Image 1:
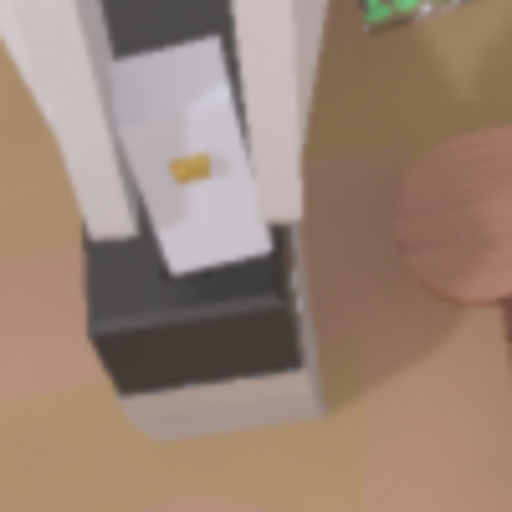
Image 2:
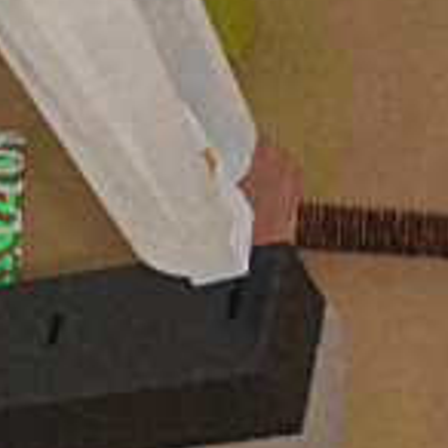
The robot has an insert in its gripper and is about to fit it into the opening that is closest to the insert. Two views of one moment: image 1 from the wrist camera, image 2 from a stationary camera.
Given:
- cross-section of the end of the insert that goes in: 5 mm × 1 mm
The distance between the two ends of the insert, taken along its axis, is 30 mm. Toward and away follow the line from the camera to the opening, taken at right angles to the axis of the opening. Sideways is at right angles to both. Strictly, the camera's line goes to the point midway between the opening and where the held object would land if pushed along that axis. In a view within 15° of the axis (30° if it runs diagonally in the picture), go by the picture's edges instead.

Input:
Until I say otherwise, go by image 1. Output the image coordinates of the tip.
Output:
[226, 265]
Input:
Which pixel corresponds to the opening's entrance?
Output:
[185, 270]
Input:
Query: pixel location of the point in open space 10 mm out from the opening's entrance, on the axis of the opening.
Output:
[166, 216]
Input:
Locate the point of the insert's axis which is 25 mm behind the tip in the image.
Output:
[178, 115]
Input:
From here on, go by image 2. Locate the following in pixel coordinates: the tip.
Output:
[240, 275]
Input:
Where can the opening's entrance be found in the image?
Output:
[234, 303]
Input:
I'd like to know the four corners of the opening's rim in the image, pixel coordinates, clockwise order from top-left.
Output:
[232, 288], [242, 287], [236, 318], [225, 320]
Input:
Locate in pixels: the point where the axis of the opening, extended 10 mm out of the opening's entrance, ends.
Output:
[205, 258]
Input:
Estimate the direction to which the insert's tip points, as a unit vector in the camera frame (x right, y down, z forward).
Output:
[0.37, 0.67, 0.65]
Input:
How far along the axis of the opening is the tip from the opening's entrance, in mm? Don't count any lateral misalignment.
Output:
0.1 mm
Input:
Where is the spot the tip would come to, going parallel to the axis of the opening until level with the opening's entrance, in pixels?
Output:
[241, 276]
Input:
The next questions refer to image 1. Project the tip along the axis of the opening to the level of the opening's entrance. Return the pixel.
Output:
[227, 266]
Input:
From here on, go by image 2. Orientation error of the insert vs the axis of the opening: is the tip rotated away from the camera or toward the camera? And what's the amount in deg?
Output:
Can't tell exactly from this view: probably between 21.0 deg toward and 7.0 deg away. I'd look again from closer, or from another side.
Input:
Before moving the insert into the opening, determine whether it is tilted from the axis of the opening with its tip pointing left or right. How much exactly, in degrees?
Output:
0.0 deg
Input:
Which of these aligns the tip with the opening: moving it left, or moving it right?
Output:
left
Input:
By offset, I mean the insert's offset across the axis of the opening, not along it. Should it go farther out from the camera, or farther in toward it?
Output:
Farther in toward the camera, 3.9 mm.
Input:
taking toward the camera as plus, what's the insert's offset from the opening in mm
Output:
-3.9 mm
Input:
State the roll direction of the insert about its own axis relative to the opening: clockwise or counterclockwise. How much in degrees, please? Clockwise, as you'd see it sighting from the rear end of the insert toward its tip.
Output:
Can't tell exactly from this view: probably between 13.0 deg clockwise and 15.0 deg counterclockwise. A closer look or another angle would help.
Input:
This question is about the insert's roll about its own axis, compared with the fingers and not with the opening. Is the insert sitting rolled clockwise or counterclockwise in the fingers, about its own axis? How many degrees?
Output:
Hard to tell from this view: somewhere between 2.0 deg clockwise and 27.0 deg counterclockwise. I'd look again from closer, or from another side.
